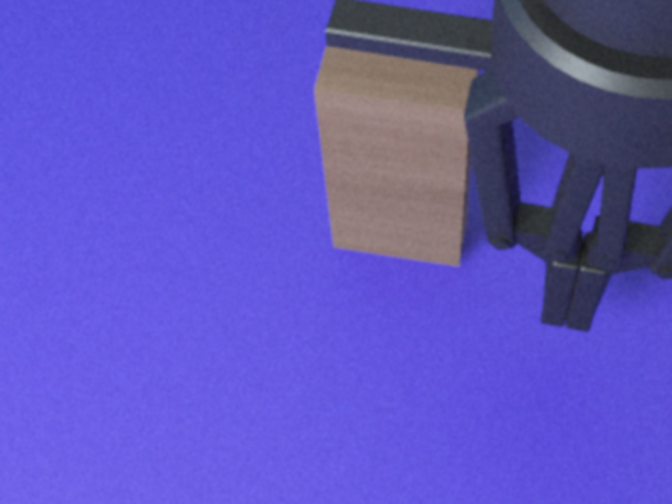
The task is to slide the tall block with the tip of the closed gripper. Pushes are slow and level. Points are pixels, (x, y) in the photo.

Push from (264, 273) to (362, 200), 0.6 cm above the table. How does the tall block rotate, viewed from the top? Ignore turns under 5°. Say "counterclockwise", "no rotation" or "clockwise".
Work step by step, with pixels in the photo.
In the photo, it goes mostly right.
The center of mass is at (398, 162). Projected to the push's height, it's at (400, 225).
The push's line passes above the center of mass.
Pushing right, above the center of mass, turns it clockwise.
Answer: clockwise
